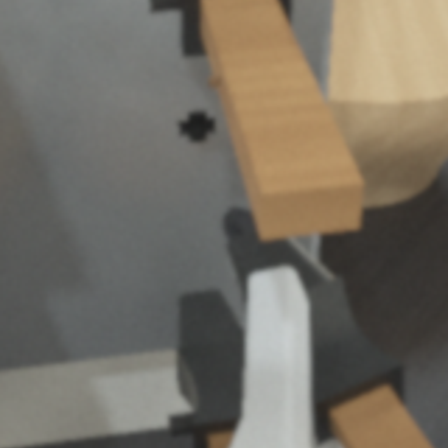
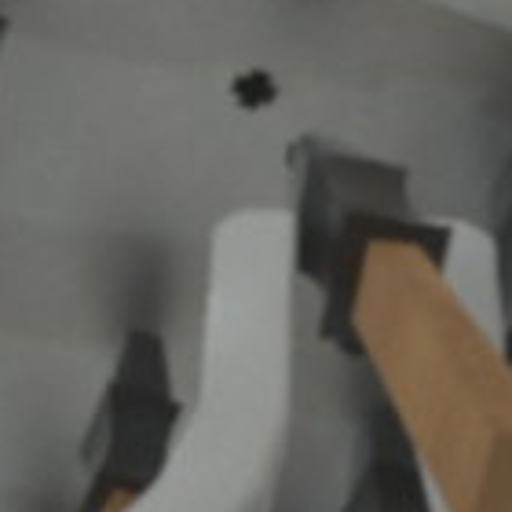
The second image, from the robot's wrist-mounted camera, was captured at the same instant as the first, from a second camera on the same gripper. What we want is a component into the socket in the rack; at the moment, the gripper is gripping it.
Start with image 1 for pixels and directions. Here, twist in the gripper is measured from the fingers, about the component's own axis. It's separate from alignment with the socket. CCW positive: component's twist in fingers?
-8.4°
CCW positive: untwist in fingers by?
+8.4°
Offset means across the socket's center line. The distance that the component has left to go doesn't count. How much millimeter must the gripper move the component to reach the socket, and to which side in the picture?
1 mm to the left
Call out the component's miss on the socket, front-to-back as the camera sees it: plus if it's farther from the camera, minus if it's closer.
+4 mm
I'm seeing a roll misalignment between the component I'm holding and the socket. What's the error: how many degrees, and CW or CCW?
9.0° CCW
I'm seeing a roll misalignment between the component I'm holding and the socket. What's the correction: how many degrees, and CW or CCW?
9.0° CW
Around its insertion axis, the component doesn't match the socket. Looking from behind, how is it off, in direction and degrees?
Counter-clockwise by 9.0°
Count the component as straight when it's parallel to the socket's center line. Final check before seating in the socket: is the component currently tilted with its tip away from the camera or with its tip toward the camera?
It is tilted with its tip 7.9° toward the camera.
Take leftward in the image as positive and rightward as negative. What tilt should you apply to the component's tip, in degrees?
-12.6°
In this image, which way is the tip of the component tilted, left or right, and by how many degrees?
Left, 12.6 degrees
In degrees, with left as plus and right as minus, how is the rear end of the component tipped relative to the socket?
-12.6°
